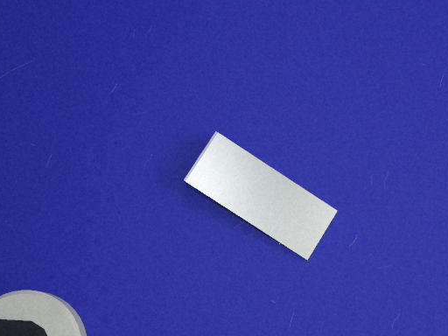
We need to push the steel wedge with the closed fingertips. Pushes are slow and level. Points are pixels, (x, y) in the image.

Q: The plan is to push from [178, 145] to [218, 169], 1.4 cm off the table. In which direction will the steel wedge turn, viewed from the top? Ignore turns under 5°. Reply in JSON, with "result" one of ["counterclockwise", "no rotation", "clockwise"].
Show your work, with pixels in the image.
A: In the image, it goes mostly right.
The center of mass is at [246, 187].
The push's line passes through the center of mass.
Pushing right, through the center of mass, slides it with almost no turn.
Answer: {"result": "no rotation"}
